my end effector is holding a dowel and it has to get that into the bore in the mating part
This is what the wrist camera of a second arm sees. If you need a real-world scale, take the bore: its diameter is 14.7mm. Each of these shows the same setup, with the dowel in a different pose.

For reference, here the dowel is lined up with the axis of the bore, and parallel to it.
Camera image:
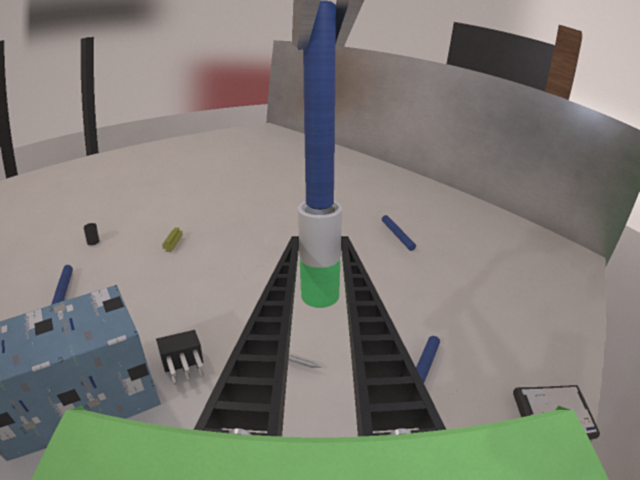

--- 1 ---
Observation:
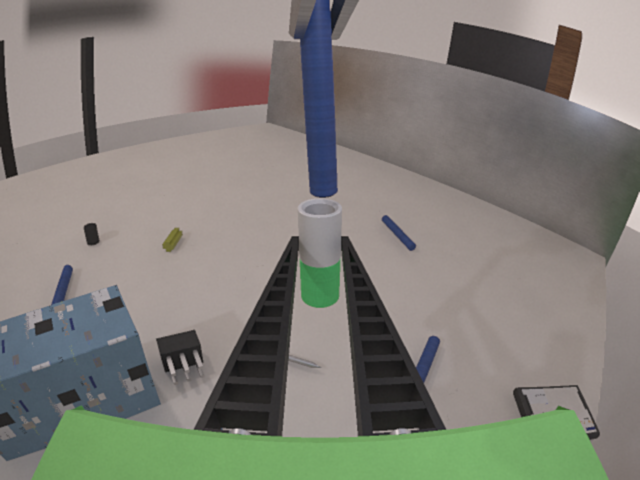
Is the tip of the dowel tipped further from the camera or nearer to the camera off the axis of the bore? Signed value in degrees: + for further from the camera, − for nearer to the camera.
-1
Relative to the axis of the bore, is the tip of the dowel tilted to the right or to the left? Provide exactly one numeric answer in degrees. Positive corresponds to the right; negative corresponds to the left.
3
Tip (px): (323, 193)
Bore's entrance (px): (319, 206)
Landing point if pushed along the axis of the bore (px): (323, 204)
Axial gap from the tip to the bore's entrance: 6 mm

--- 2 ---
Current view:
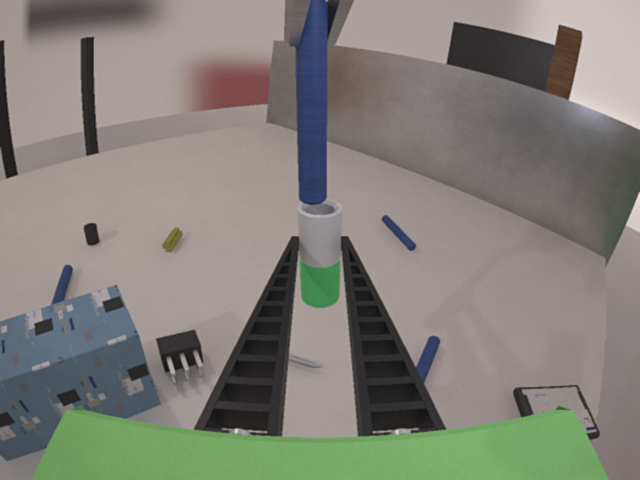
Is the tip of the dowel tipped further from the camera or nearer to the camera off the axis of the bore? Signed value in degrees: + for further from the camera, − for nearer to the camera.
0
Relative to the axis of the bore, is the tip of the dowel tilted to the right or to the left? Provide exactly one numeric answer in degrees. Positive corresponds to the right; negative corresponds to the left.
0
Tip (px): (312, 200)
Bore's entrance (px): (319, 206)
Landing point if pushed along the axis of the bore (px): (312, 205)
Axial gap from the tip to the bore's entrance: 3 mm

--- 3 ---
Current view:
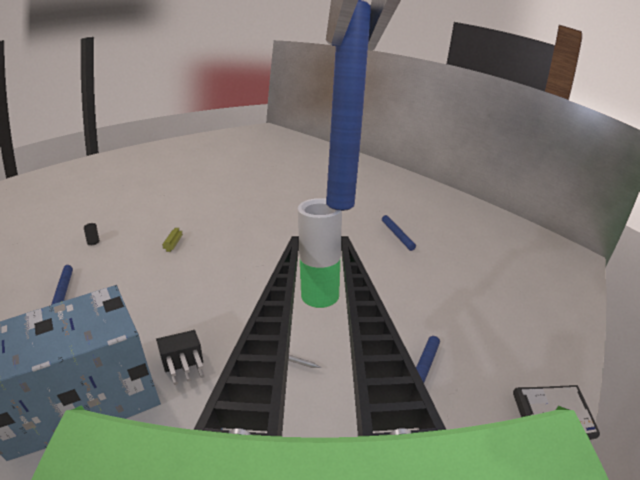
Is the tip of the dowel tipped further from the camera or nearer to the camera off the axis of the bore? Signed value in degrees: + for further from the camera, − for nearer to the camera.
-4
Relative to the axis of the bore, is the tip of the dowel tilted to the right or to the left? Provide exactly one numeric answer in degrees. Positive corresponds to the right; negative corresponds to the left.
-3
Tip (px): (340, 206)
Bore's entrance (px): (319, 206)
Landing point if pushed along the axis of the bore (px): (339, 210)
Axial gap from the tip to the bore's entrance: 2 mm

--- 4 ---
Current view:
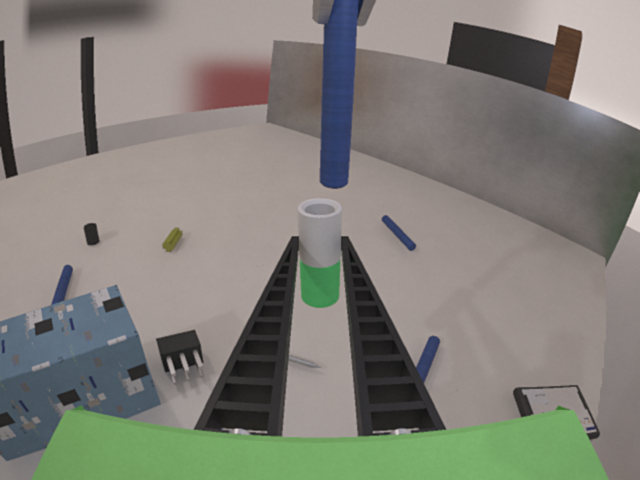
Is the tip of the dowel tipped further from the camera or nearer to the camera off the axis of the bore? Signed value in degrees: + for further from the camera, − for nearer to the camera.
3
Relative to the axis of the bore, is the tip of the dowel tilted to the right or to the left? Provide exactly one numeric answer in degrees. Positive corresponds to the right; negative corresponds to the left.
-2
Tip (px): (333, 183)
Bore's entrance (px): (319, 206)
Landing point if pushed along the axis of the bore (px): (333, 206)
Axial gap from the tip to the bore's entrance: 12 mm

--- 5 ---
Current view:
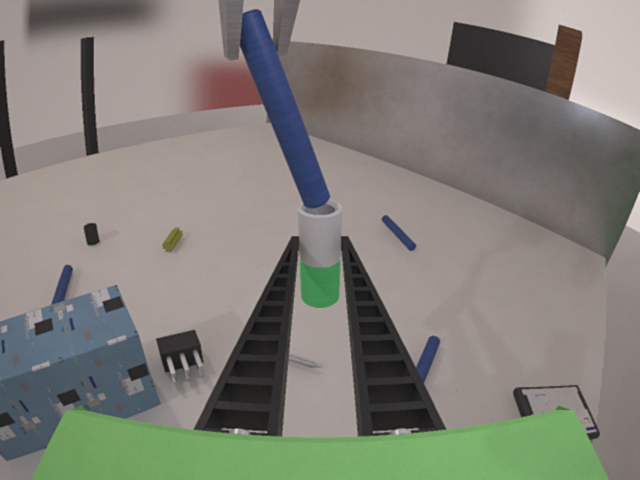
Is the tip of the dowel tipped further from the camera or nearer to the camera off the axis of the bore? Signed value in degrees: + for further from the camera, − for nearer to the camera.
3
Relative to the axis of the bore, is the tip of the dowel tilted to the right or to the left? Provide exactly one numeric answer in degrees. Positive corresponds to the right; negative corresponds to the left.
18
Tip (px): (317, 202)
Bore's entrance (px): (319, 206)
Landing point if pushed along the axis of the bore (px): (317, 205)
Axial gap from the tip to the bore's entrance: 2 mm

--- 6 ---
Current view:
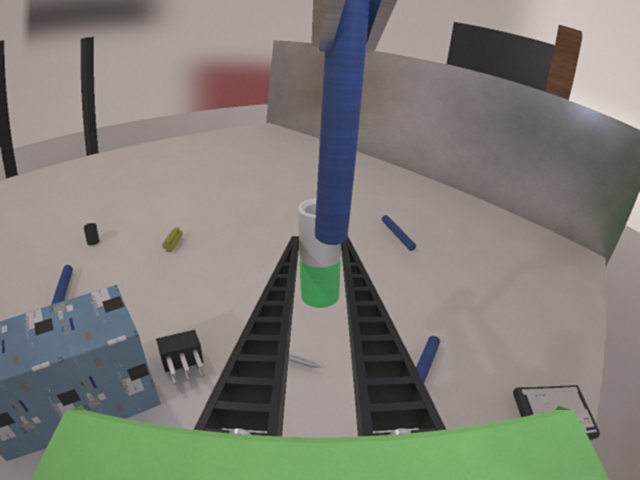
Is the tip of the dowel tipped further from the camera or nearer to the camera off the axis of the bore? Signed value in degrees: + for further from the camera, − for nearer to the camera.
1
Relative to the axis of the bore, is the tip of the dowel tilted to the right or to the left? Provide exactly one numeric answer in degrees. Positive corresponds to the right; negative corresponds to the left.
-3
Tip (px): (330, 237)
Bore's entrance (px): (319, 206)
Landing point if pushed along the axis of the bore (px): (330, 238)
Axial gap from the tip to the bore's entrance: 0 mm

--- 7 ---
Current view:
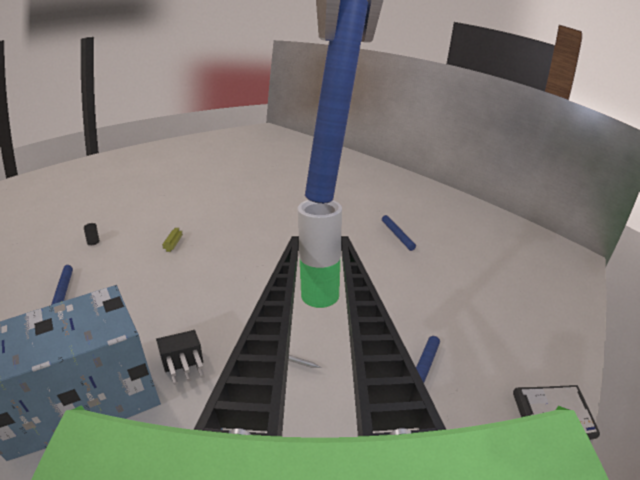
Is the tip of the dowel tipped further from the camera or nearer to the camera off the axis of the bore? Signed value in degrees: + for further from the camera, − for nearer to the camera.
-5
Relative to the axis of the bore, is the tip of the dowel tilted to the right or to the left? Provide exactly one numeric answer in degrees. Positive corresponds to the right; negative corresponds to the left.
-9
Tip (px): (318, 199)
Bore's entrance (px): (319, 206)
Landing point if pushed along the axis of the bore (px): (318, 210)
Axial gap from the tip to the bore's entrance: 6 mm
